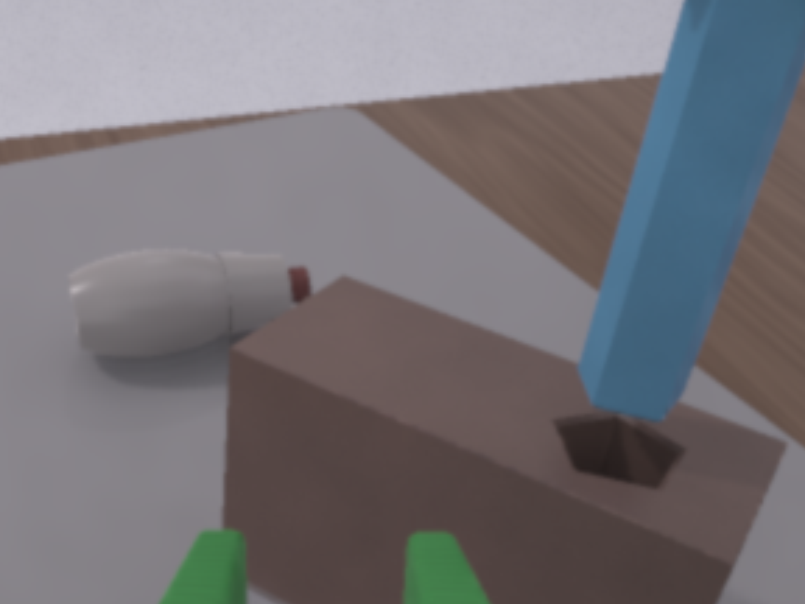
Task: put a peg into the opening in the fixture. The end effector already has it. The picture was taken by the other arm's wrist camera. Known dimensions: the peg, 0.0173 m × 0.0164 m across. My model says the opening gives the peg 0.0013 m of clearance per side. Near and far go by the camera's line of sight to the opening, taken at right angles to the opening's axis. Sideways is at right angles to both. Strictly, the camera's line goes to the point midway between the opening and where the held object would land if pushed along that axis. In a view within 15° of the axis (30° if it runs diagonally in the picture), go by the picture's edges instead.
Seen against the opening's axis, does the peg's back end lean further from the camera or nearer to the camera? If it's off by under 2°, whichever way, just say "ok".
ok
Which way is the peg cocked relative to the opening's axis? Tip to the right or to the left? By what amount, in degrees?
0.0°
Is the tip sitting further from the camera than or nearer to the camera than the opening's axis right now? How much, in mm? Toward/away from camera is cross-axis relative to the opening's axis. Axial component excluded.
further, 3.8 mm
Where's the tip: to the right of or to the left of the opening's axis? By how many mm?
left, 1.3 mm
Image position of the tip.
(627, 395)
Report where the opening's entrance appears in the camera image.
(618, 446)
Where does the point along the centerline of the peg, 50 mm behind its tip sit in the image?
(731, 79)
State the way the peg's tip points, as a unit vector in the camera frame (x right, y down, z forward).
[-0.10, 0.80, 0.59]
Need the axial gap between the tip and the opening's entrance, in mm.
7.5 mm
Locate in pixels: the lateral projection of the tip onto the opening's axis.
(631, 408)
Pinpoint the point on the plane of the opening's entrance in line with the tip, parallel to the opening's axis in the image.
(614, 432)
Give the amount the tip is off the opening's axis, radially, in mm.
4.0 mm
